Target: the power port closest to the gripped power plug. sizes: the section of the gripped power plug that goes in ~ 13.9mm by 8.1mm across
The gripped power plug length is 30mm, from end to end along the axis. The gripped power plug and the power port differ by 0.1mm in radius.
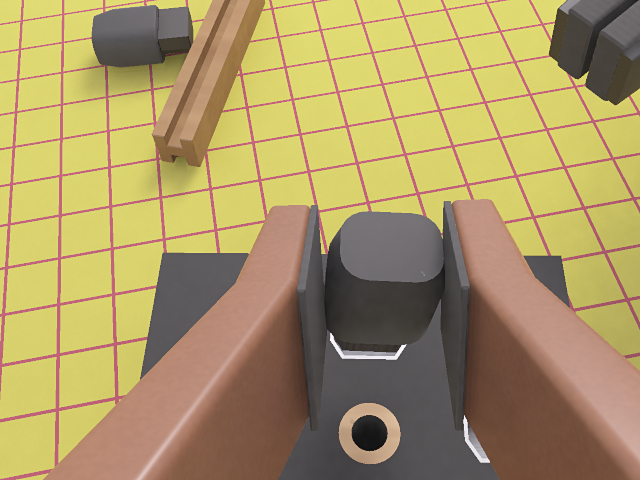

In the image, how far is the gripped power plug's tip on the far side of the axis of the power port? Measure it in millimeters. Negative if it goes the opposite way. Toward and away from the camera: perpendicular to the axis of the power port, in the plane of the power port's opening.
-4.3
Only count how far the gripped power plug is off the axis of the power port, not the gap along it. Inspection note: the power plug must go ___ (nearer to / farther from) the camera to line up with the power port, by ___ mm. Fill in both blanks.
Farther from, 4.3 mm
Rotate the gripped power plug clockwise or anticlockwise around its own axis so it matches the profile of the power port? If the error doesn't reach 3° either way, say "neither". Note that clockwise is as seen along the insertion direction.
neither
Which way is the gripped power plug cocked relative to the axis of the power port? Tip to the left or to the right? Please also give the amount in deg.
5° left
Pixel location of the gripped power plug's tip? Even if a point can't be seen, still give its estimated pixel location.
(369, 331)
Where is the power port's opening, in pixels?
(369, 336)
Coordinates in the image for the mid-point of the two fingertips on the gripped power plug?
(381, 268)
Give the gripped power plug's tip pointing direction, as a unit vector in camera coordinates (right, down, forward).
[-0.05, 0.52, 0.85]
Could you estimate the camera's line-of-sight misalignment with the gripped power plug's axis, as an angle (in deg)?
25
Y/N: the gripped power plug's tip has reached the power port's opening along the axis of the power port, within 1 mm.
No
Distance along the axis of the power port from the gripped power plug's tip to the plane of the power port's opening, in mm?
12.1 mm
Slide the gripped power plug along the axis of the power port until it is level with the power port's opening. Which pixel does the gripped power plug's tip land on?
(368, 356)
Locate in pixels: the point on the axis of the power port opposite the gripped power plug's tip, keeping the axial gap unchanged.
(370, 309)
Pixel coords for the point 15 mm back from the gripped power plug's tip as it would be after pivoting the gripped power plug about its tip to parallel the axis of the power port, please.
(370, 292)
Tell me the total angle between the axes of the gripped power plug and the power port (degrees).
5
